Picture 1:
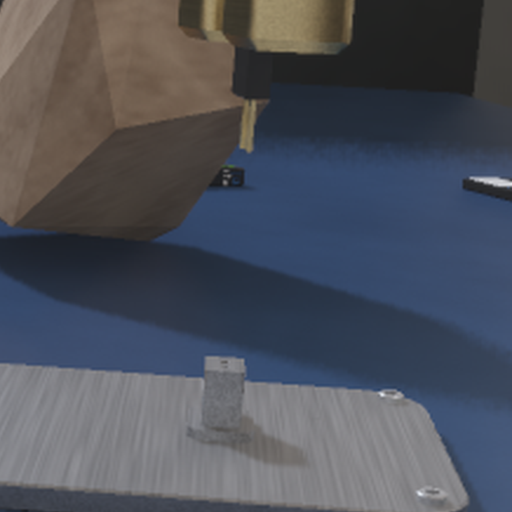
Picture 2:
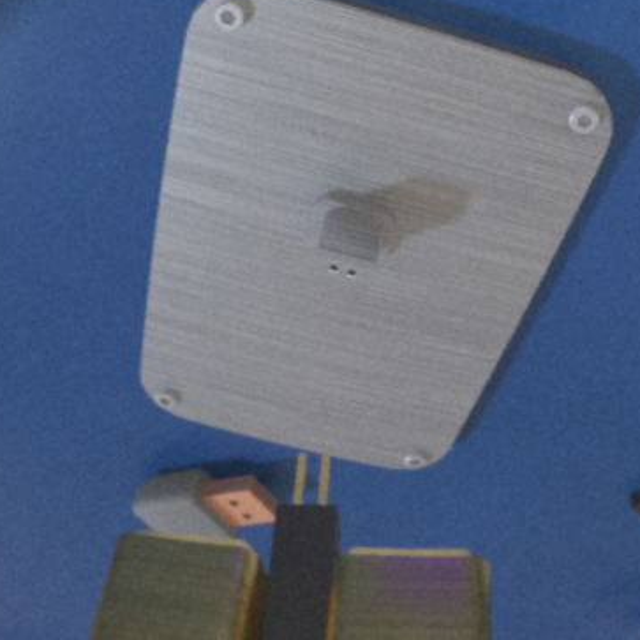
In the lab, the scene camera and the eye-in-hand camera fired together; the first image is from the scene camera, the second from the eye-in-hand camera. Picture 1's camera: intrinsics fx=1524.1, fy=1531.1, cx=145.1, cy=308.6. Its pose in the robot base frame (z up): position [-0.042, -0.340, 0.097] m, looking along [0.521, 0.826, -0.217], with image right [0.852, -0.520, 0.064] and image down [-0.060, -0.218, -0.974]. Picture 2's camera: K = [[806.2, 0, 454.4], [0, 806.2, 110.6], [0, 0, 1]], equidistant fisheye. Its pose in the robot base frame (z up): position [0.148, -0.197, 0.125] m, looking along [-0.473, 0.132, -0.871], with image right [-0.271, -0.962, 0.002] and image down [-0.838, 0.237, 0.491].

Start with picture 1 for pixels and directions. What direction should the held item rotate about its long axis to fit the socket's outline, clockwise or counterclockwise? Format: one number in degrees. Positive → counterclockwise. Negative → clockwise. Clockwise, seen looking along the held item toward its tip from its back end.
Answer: -18

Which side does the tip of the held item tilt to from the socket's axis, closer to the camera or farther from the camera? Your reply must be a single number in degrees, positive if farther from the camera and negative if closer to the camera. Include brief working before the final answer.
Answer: If it were straight, the held item would be seen about 84° from end-on
It's seen about 81° from end-on
Its back end leans 84 - 81 = 3° closer to the camera, so its tip points farther from the camera
Final answer: 3

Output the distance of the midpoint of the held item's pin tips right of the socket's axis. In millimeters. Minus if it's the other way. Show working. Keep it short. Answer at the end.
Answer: Tip at x=245, y=149, socket at x=225, y=364
Gap along the axis ≈ 31.4 mm
Pushed straight in, it lands at x=228, y=364
Its miss has a component of 3.6 px right
Scale that way ≈ 6.85 px/mm
Offset = 3.6 / 6.85 = 0.5 mm
Final answer: 0.5
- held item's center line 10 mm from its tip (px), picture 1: x=251, y=78
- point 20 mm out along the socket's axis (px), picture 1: x=235, y=228
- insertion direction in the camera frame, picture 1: [-0.06, 0.97, 0.22]
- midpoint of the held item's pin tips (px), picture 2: x=314, y=455
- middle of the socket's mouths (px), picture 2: x=342, y=271
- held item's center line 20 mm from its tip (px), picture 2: x=300, y=621
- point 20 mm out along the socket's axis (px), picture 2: x=325, y=380
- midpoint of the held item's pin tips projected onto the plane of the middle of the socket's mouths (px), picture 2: x=343, y=268

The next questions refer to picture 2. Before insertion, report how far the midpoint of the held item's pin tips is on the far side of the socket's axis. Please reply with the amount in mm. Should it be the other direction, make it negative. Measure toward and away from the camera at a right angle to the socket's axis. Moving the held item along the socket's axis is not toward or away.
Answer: -0.5

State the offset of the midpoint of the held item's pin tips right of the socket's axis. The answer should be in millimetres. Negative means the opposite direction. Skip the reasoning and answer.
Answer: 0.1
